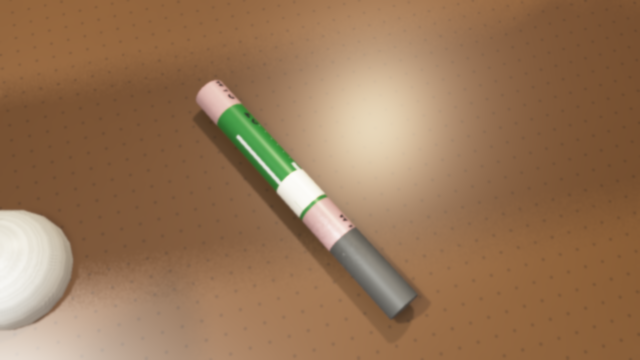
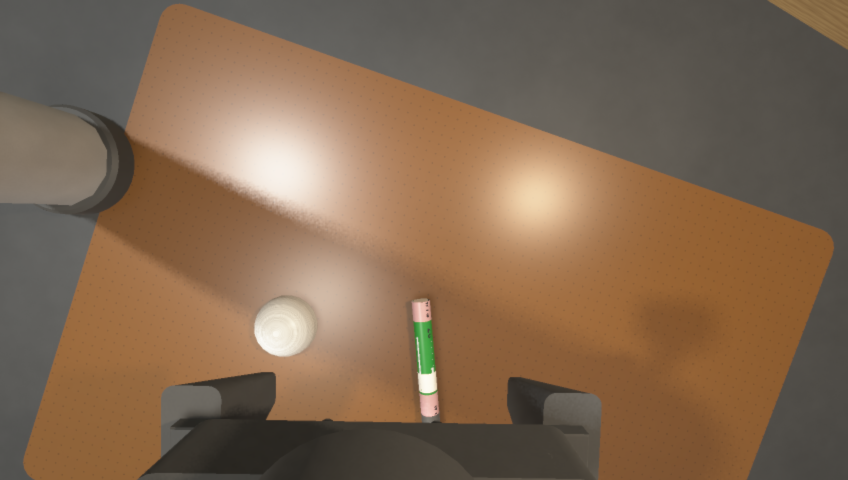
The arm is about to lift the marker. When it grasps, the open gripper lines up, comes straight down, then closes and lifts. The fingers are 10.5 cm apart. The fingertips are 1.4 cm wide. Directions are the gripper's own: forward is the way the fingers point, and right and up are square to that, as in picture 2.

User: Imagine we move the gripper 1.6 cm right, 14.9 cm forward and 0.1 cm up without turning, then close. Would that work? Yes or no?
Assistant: No

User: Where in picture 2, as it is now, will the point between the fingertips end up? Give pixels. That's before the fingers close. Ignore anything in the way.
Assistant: (422, 311)

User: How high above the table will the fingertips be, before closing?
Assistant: 1.4 cm

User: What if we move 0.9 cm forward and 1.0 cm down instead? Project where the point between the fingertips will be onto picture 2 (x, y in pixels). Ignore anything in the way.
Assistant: (393, 402)

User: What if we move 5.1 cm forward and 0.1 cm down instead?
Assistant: (398, 353)

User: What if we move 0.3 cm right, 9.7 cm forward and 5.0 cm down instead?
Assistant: (403, 397)

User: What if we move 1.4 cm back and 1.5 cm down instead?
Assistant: (389, 440)

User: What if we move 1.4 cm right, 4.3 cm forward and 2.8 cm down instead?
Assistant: (420, 405)

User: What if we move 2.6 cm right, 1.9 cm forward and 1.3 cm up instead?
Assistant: (447, 349)

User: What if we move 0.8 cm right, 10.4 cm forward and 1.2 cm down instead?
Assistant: (412, 342)
